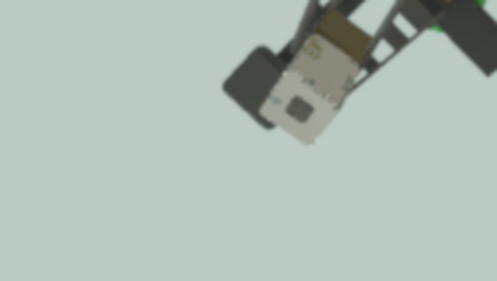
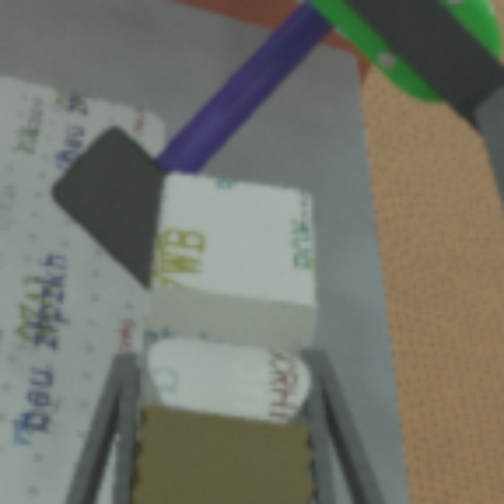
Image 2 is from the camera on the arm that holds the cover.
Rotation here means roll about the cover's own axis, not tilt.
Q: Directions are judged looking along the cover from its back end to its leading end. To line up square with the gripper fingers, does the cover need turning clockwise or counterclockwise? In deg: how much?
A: counterclockwise, 9°

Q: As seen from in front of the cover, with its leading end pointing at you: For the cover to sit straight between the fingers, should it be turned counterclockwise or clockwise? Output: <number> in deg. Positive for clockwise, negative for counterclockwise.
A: 9
